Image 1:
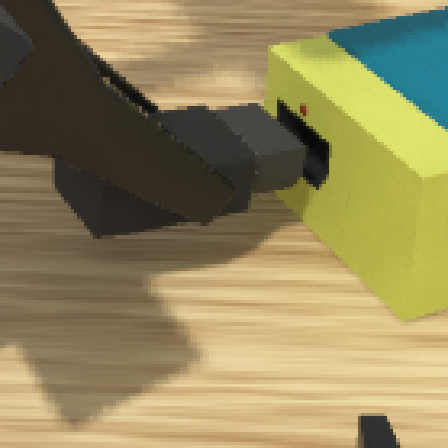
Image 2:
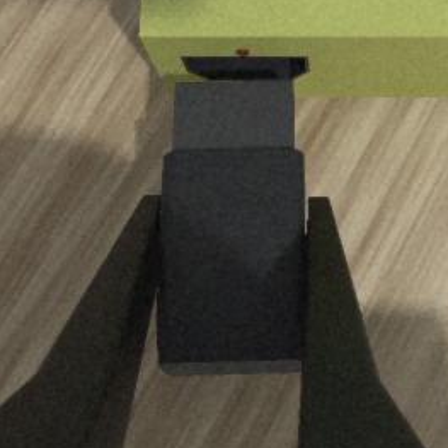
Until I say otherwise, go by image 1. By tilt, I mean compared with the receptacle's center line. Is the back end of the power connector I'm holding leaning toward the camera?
Yes.
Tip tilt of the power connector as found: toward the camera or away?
As found, the tip is tilted 4° away from the camera.
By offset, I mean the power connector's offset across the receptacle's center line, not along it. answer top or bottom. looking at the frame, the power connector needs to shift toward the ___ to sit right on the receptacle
bottom
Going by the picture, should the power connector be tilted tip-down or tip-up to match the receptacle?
tip-up
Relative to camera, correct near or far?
Near
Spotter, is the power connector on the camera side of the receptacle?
No
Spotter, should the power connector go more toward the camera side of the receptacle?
Yes
